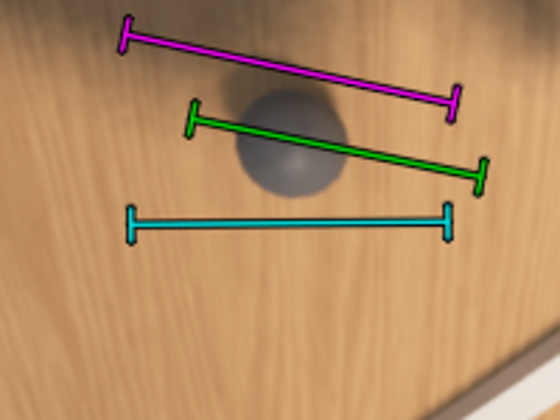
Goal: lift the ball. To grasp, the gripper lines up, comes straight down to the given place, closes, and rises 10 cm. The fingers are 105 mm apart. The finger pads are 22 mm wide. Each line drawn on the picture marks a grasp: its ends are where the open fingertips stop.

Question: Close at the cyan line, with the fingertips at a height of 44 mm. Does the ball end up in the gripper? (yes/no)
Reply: no
